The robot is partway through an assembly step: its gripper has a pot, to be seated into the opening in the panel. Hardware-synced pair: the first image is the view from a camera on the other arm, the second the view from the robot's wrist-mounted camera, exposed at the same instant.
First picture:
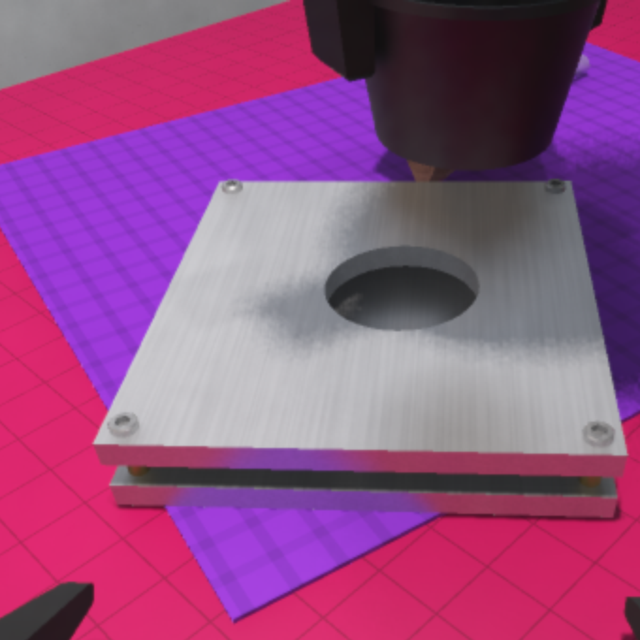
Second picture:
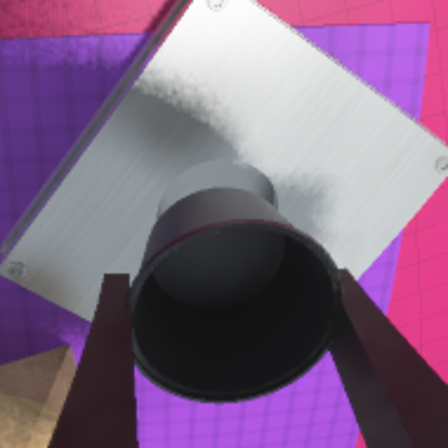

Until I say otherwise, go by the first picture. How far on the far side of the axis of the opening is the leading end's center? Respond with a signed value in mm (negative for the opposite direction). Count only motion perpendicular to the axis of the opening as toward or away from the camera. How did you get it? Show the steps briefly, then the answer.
The first picture: leading end at x=463, y=129, opening at x=401, y=285
The second picture: leading end at x=217, y=251, opening at x=218, y=214
Let g be the gap along the axis, d the offset away from the first picture's camera, and s the offset to the right in the first picture
s ≈ 15.3 mm
In the first picture it looks 33.8 mm out along the axis: 0.85 g + 0.53 d - 0.02 s = 33.8
In the second picture it looks -3.3 mm across the axis (right is positive): -0.78 d - 0.63 s = -3.3
Solving: g = 45.2 mm, d = -8.1 mm
Answer: -8.1

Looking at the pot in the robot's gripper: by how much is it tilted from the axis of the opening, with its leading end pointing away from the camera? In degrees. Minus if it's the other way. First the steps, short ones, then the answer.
Leading end at x=463, y=129
20 mm back along its center line: x=470, y=33
If it were straight, that would be at x=466, y=32
The difference has a component of 0.7 px nearer to the camera
At about 1.56 px/mm, that's 0.7 / 1.56 = 0.4 mm
Its tail end leans asin(0.4 / 20) = 1° that way, so its leading end points further from the camera
Answer: 1

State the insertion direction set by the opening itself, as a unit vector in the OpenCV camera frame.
[0.03, 0.72, 0.69]

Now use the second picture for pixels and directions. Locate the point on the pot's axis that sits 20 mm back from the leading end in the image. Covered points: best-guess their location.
x=228, y=291

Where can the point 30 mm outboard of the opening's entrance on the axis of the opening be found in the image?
x=233, y=263

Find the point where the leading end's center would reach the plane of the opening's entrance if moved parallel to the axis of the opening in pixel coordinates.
x=195, y=175

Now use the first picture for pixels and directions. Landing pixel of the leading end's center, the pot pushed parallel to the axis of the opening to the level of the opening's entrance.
x=459, y=301

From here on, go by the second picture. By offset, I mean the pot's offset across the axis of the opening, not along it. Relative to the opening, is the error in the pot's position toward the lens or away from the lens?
Toward the lens

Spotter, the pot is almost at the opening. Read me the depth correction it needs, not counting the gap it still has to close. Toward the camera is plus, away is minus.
-17.0 mm
